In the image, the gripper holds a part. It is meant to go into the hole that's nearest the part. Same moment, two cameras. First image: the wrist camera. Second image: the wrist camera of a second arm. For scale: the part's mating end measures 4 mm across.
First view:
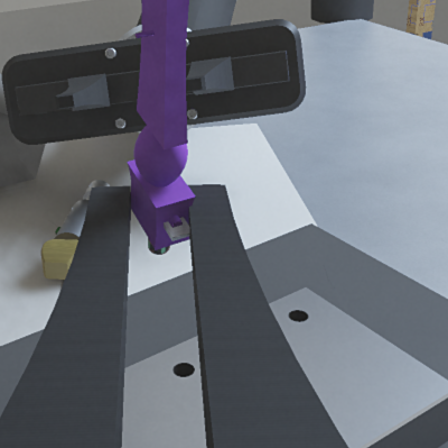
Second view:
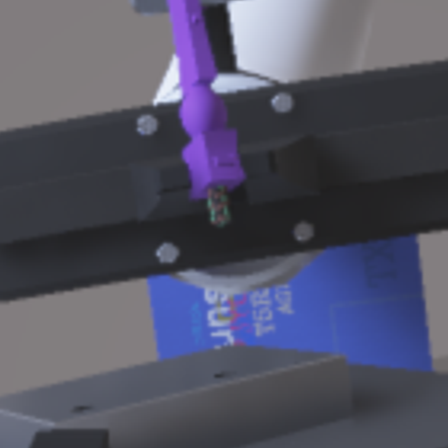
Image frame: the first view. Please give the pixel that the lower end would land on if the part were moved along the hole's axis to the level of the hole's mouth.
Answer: [165, 373]

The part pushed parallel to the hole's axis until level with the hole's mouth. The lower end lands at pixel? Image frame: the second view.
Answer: [243, 371]

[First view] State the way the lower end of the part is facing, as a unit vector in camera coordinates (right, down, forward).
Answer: [-0.02, 0.75, 0.66]

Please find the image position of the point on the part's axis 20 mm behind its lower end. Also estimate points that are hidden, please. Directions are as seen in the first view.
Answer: [160, 160]

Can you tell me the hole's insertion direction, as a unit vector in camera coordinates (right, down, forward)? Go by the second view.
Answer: [0.12, 0.97, 0.20]

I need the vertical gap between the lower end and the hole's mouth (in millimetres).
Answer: 28.5

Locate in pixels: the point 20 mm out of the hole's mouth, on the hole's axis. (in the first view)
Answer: [180, 283]

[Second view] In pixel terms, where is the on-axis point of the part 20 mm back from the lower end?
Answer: [205, 121]

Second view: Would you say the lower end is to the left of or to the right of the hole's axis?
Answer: right

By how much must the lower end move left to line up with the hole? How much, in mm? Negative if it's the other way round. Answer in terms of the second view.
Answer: +3.6

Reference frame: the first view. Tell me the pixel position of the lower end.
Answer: [159, 247]

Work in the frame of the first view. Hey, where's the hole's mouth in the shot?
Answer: [183, 369]

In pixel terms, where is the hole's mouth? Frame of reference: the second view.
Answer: [225, 374]

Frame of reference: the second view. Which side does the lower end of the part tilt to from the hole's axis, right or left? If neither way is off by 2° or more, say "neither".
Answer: right

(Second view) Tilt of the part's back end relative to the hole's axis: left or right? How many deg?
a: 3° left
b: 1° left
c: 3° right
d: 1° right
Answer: a

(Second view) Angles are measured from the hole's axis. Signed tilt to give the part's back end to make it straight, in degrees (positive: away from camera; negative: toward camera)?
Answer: -16°

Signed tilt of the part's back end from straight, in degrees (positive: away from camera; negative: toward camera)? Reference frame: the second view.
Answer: +16°

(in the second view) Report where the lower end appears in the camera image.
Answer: [223, 222]

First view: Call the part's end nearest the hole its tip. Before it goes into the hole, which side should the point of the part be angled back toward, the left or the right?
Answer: It should be angled back toward the right.

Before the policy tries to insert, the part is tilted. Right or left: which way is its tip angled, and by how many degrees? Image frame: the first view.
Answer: Left, 3 degrees
